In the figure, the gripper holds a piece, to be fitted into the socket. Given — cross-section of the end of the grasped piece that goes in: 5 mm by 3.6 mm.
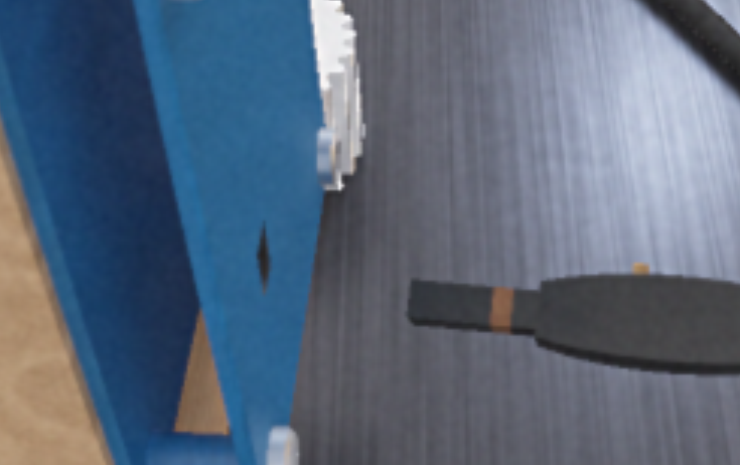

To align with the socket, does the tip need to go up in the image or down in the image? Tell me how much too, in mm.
Up, 4 mm
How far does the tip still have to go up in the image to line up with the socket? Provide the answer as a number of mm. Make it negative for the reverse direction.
4
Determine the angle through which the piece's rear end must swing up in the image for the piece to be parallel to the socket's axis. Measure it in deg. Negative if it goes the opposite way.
4
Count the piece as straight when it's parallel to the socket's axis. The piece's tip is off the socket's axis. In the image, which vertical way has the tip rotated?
Up
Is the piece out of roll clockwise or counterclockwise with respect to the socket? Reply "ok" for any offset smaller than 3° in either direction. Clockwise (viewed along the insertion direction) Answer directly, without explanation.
Counterclockwise
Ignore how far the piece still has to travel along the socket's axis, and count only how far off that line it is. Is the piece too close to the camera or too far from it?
Too far
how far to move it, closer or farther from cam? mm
closer, 5 mm
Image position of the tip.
[411, 302]
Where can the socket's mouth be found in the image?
[264, 259]
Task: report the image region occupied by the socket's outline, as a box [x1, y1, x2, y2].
[257, 223, 270, 295]
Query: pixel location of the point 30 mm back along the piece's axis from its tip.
[728, 330]
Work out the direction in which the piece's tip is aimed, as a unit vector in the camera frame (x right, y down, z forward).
[-0.98, -0.08, 0.16]
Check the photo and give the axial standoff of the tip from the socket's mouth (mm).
13 mm
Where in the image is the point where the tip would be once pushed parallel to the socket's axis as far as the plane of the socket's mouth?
[271, 299]
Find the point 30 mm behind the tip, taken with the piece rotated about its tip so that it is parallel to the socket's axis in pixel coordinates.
[728, 306]
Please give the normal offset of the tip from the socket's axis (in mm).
6 mm
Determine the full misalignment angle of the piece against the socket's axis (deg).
5°
